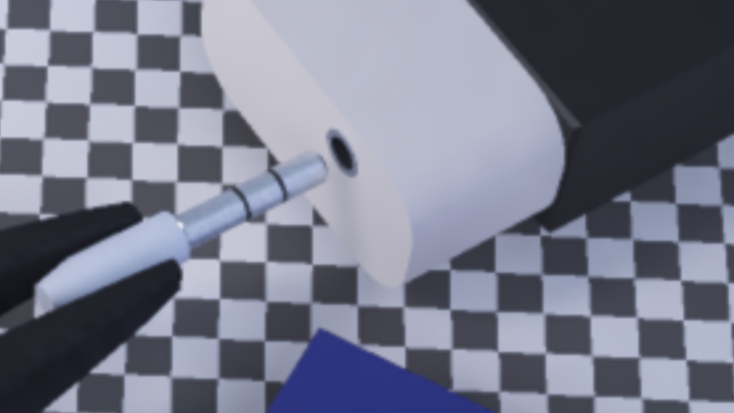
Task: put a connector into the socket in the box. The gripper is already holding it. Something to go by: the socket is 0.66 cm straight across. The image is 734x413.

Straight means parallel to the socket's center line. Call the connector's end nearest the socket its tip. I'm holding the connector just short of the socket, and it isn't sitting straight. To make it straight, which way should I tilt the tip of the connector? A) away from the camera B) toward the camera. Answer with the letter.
B
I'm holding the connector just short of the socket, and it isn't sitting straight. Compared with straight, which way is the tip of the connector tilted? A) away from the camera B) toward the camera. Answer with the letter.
A
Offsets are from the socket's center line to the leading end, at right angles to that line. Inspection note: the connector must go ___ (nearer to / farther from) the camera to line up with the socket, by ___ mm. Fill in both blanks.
Nearer to, 2.2 mm
